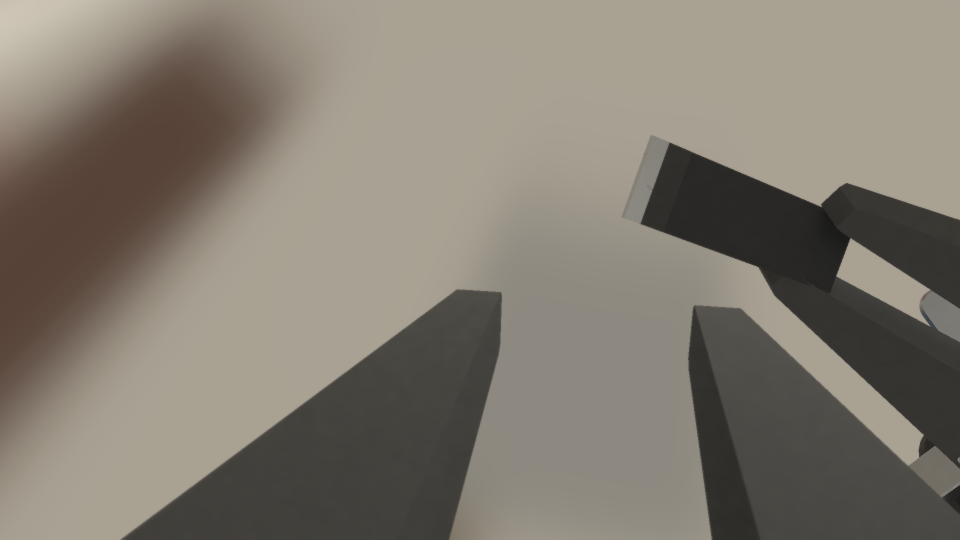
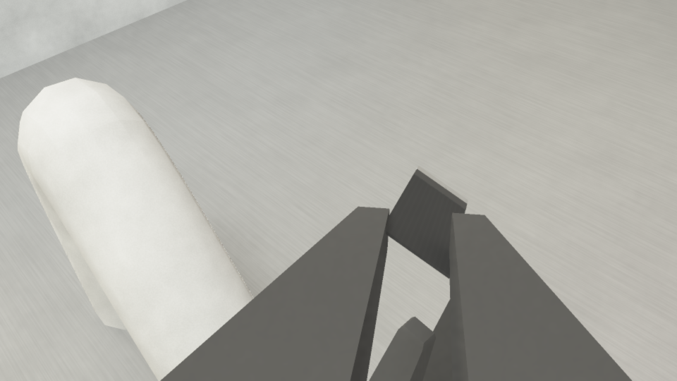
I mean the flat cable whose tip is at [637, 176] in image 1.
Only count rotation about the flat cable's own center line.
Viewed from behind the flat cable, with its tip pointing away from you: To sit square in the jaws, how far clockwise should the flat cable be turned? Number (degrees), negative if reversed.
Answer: -31.1
